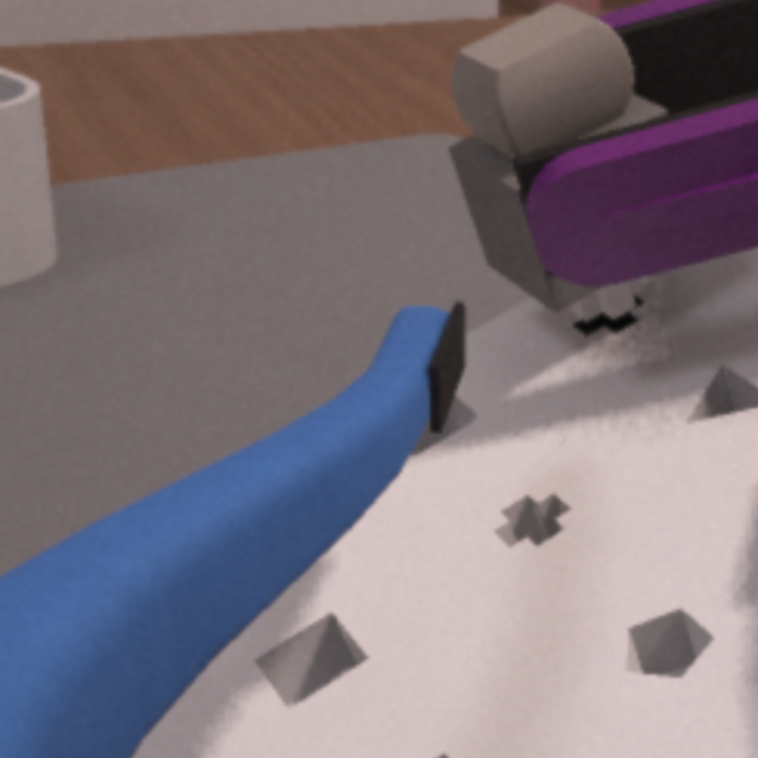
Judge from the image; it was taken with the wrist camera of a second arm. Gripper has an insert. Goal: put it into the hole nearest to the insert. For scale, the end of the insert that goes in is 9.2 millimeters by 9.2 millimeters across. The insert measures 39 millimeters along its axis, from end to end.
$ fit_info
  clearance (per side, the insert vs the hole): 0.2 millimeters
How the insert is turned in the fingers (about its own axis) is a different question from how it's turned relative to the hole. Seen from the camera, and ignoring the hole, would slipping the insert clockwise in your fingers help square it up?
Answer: Yes
